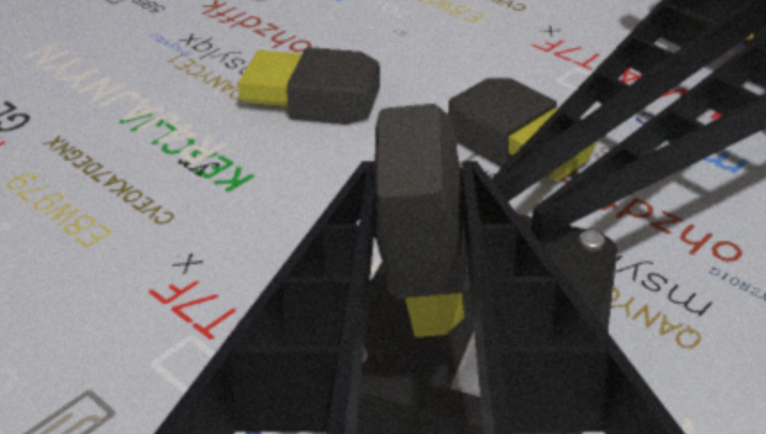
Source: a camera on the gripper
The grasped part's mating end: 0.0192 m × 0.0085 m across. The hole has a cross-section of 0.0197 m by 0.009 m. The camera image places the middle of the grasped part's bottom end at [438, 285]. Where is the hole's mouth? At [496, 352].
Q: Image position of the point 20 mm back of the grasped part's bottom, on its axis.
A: [424, 219]
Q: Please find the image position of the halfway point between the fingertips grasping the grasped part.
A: [419, 179]
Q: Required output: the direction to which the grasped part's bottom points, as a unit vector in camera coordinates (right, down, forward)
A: [0.13, 0.71, 0.69]
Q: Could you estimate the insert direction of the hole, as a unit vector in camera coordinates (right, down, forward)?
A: [0.00, 0.88, 0.48]
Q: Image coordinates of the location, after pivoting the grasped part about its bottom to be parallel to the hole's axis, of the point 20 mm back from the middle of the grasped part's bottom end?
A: [439, 194]
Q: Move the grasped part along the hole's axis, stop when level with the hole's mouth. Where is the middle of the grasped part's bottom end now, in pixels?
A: [437, 353]
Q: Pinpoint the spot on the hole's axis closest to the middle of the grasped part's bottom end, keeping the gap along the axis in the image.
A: [500, 284]
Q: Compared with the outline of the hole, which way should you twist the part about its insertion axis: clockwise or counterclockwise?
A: Twist it clockwise.
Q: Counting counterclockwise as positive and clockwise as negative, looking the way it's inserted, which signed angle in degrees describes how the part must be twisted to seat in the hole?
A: -20°
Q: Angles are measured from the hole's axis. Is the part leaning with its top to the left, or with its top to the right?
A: Top to the left
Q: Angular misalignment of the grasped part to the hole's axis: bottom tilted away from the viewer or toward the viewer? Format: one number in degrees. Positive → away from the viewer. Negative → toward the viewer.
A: 16
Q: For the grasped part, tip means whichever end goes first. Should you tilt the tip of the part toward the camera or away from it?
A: toward
